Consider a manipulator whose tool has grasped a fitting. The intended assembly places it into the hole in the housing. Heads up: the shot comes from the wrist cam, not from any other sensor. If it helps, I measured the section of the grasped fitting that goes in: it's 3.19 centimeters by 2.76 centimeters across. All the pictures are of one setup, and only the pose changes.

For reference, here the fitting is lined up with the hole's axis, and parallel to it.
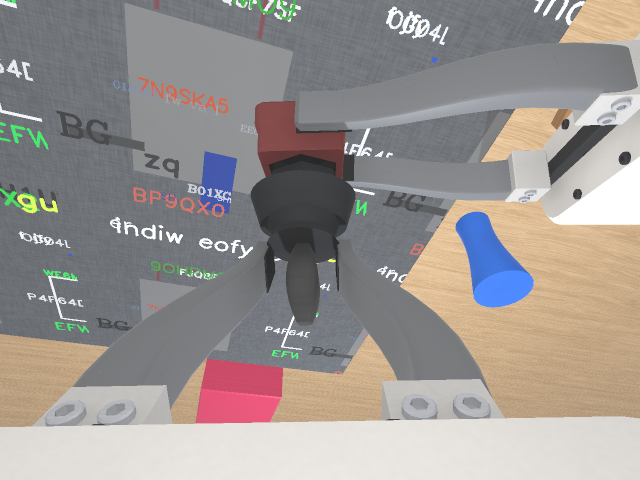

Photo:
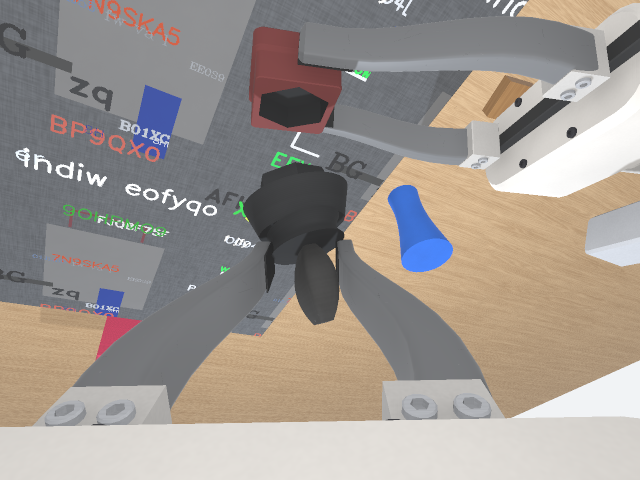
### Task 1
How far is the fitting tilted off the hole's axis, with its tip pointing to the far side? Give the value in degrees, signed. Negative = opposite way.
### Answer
1.5
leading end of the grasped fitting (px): (290, 177)

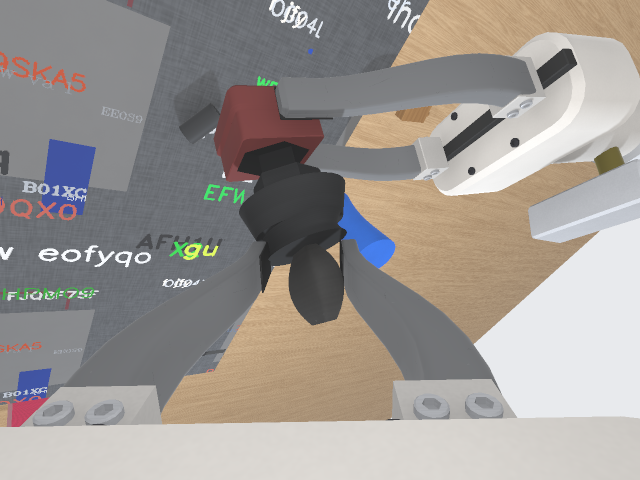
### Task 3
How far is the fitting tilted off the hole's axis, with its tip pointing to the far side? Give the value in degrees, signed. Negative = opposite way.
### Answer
0.1
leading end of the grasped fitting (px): (285, 177)

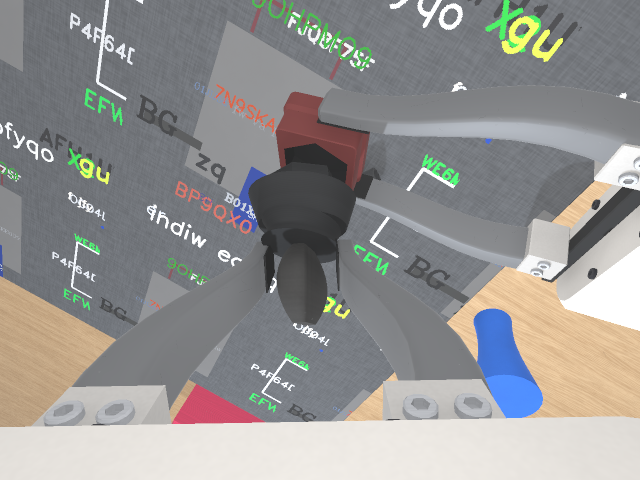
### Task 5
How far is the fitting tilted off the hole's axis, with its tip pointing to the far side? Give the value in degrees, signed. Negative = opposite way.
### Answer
-6.6
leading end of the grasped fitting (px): (303, 177)
